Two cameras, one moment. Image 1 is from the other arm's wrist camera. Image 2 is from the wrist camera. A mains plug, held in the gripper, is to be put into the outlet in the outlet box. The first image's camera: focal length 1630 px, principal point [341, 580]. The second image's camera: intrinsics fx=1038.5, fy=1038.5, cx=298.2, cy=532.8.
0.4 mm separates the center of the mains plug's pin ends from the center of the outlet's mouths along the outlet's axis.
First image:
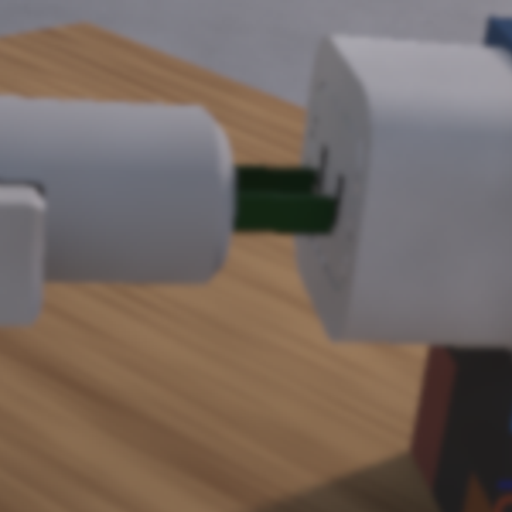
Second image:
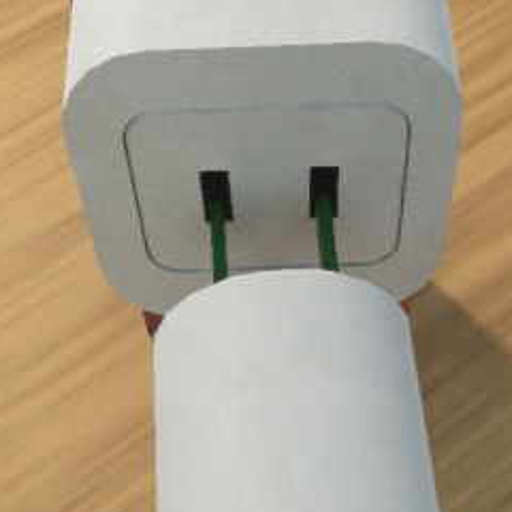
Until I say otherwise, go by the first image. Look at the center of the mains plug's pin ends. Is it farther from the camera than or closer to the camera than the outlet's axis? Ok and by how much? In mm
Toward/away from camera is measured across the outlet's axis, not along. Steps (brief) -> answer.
The first image: tip at [325, 200], outlet at [330, 184]
The second image: tip at [270, 215], outlet at [270, 195]
Let g be the gap along the axis, d the offset away from the first image's camera, and s the offset downward in the first image
s ≈ 2.6 mm
In the first image it looks 0.7 mm out along the axis: 0.97 g + 0.24 d = 0.7
In the second image it looks -0.1 mm across the axis (right is positive): -0.93 d + 0.37 s = -0.1
Solving: g = 0.4 mm, d = 1.1 mm
=> Farther, 1.1 mm

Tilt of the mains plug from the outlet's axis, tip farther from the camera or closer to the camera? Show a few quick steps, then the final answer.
If it were straight, the mains plug would be seen about 76° from end-on
It's seen about 74° from end-on
Its tail end leans 76 - 74 = 2° closer to the camera, so its tip points farther from the camera
=> Farther

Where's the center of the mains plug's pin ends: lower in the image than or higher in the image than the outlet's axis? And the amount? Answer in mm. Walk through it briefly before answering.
Tip at [325, 200], outlet at [330, 184]
Gap along the axis ≈ 0.4 mm
Pushed straight in, it lands at [327, 201]
Its miss has a component of 16.6 px down in the image
Scale that way ≈ 6.27 px/mm
Offset = 16.6 / 6.27 = 2.6 mm
=> Lower, 2.6 mm

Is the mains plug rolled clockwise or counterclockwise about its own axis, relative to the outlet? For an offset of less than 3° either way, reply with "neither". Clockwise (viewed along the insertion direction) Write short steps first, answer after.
Across its tip, its midline runs from [322, 219] to [327, 182]
Matched to the outlet, that would run from [322, 219] to [327, 182]
So it's rolled about 0°
=> neither
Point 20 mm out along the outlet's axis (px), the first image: [209, 178]
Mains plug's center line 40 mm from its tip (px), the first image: [81, 193]
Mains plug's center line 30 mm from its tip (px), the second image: [289, 424]
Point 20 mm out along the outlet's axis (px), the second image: [274, 330]
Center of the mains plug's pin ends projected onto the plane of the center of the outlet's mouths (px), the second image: [270, 213]
